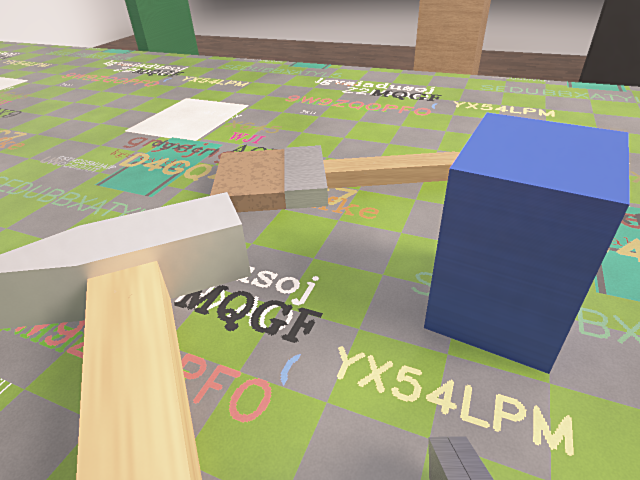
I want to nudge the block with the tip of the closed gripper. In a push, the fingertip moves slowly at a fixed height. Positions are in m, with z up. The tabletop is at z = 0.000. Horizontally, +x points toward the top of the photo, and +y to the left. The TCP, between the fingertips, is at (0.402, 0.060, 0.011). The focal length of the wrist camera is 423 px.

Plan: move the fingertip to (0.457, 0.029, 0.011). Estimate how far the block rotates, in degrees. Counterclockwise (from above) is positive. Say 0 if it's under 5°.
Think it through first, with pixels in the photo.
The push goes from (447, 456) to (490, 316).
In the photo, it goes mostly up.
The center of mass is at (517, 238). Projected to the push's height, it's at (501, 289).
The push's line passes through the center of mass.
Pushing up, through the center of mass, slides it with almost no turn.
Answer: 0

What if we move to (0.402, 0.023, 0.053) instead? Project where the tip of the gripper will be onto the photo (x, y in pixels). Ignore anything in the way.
(627, 369)
